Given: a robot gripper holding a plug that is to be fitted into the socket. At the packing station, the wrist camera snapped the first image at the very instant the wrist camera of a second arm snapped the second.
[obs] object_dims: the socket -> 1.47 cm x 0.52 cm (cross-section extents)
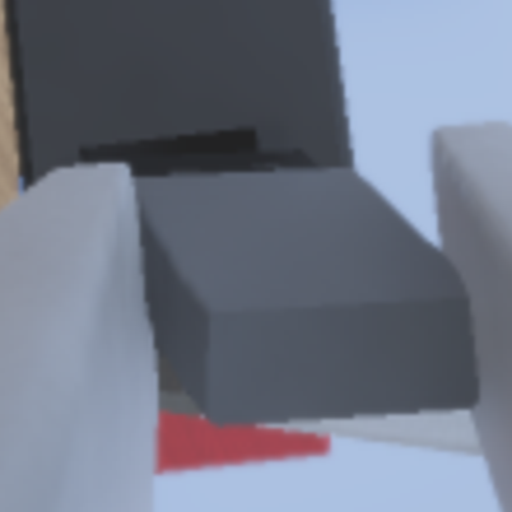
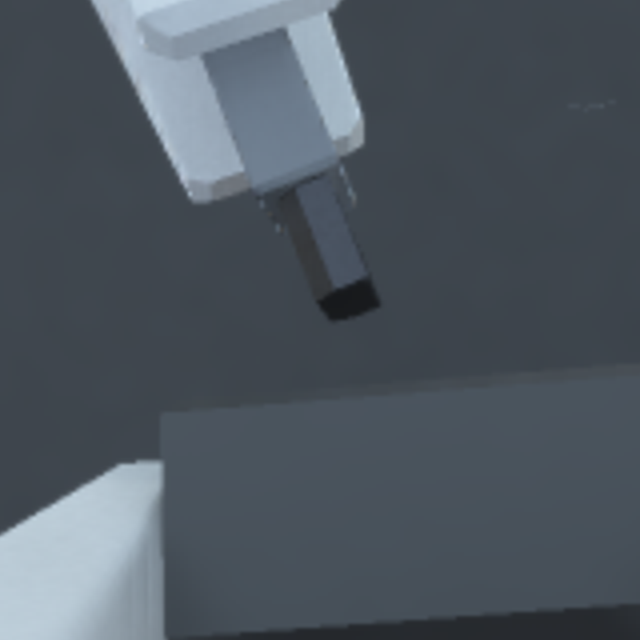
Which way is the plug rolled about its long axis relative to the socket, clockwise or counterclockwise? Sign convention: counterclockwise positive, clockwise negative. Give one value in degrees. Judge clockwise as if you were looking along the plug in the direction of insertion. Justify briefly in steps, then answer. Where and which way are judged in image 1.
Across its tip, its midline runs from [123, 185] to [300, 177]
Matched to the socket, that would run from [123, 194] to [300, 168]
So it's rolled about 6° clockwise
Final answer: -6

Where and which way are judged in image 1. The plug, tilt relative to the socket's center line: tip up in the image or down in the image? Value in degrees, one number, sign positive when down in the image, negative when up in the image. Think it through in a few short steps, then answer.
Tip at [212, 181]
30 mm back along its center line: [323, 330]
If it were straight, that would be at [223, 195]
The difference has a component of 137.1 px down in the image
At about 17.31 px/mm, that's 137.1 / 17.31 = 7.9 mm
Its rear end leans asin(7.9 / 30) = 15° that way, so its tip points up in the image
Final answer: -15

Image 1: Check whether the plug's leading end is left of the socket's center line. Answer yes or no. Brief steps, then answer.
Tip at [212, 181], socket at [171, 169]
Gap along the axis ≈ 10.0 mm
Pushed straight in, it lands at [210, 177]
Its miss has a component of 38.7 px right
Scale that way ≈ 12.12 px/mm
Offset = 38.7 / 12.12 = 3.2 mm
Final answer: No

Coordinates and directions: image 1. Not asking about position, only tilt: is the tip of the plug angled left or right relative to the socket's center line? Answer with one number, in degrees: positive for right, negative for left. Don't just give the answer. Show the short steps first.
Tip at [212, 181]
30 mm back along its center line: [323, 330]
If it were straight, that would be at [223, 195]
The difference has a component of 99.4 px right
At about 16.71 px/mm, that's 99.4 / 16.71 = 5.9 mm
Its rear end leans asin(5.9 / 30) = 11° that way, so its tip points left
Final answer: -11
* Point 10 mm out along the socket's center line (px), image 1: [171, 172]
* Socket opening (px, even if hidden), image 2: [375, 438]
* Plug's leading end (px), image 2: [350, 304]
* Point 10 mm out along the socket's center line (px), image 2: [364, 317]
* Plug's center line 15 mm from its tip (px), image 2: [283, 136]
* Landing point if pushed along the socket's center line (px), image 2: [360, 428]

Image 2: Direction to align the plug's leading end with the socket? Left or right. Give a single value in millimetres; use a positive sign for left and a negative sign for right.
-1.0

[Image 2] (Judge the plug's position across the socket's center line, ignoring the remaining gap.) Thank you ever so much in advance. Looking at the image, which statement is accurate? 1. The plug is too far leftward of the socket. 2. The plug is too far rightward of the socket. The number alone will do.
1
